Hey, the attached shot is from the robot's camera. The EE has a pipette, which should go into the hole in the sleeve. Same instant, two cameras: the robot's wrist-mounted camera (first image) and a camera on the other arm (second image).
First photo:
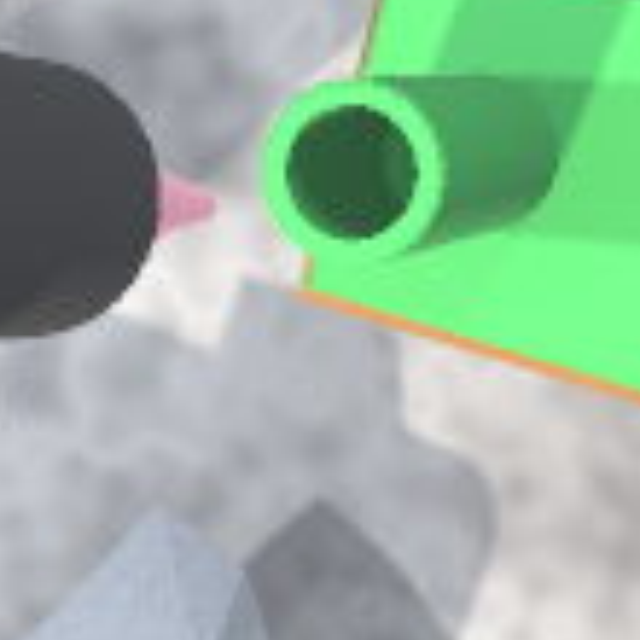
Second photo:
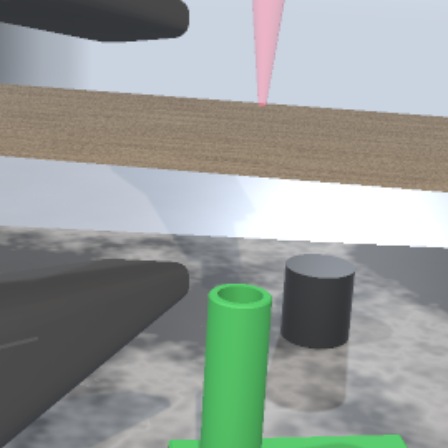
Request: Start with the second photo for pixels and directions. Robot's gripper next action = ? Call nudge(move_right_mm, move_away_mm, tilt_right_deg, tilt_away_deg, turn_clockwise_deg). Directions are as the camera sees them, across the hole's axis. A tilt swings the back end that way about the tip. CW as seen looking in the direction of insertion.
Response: nudge(-2.1, -0.6, 0, -4, 0)
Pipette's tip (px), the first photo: (203, 206)
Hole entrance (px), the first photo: (351, 172)
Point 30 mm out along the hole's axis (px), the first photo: (233, 190)
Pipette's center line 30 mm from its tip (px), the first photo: (36, 198)
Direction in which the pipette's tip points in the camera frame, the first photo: [0.33, 0.00, 0.94]
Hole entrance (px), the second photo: (240, 294)
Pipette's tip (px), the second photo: (262, 105)
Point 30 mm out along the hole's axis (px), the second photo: (248, 165)
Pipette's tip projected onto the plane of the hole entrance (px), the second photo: (249, 294)
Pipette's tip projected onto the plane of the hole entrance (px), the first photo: (378, 178)
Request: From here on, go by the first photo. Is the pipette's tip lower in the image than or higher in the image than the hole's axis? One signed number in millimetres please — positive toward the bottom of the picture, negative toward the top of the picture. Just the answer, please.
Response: 0
